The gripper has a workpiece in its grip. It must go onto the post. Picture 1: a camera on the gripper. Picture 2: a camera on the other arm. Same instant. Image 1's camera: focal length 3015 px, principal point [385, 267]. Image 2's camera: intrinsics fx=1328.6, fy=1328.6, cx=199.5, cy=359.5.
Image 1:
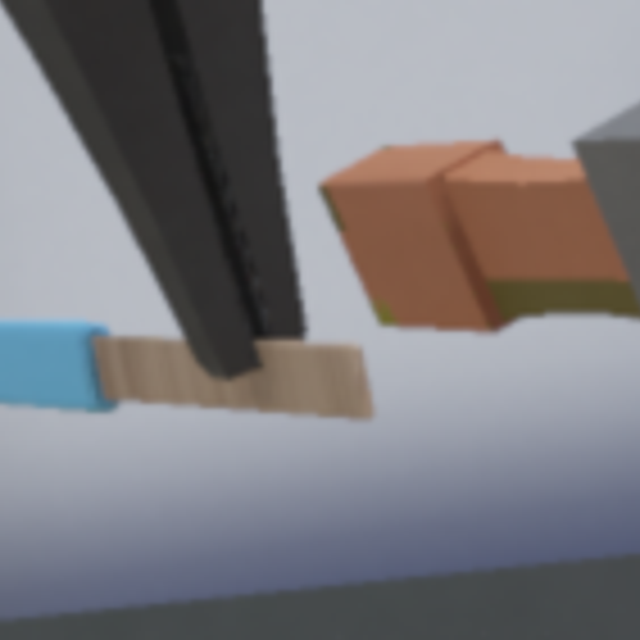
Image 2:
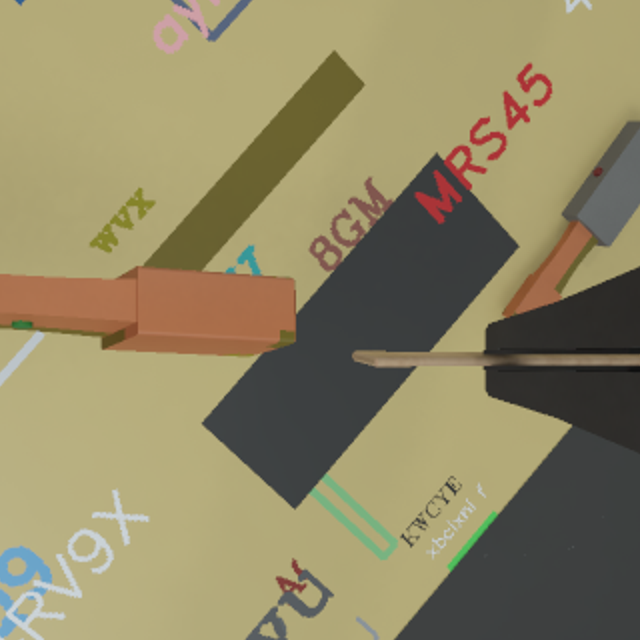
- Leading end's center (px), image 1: [383, 236]
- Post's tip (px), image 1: [364, 381]
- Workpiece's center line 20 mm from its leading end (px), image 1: [510, 236]
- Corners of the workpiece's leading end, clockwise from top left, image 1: [313, 184], [387, 143], [451, 287], [379, 329]
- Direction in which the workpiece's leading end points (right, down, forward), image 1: [-0.46, -0.01, 0.89]
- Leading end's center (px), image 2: [272, 318]
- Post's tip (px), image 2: [363, 358]
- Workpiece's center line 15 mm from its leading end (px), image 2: [145, 311]
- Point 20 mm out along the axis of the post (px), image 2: [217, 359]
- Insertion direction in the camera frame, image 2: [0.93, 0.00, 0.36]
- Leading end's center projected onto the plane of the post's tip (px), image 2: [422, 320]
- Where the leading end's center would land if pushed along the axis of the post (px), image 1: [268, 239]

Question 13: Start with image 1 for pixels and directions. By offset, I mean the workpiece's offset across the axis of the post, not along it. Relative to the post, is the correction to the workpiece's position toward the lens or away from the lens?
Away from the lens

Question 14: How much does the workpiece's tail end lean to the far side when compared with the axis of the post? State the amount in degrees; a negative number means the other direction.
-2

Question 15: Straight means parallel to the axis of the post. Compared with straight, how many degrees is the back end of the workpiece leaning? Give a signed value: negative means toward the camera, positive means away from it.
-2°

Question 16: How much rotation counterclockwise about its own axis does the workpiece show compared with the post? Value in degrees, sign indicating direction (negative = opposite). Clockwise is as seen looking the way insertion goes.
15

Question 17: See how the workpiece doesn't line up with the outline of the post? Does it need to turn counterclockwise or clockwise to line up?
clockwise

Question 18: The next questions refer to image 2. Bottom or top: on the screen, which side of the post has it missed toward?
top

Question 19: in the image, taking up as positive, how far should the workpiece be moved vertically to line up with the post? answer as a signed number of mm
-5 mm
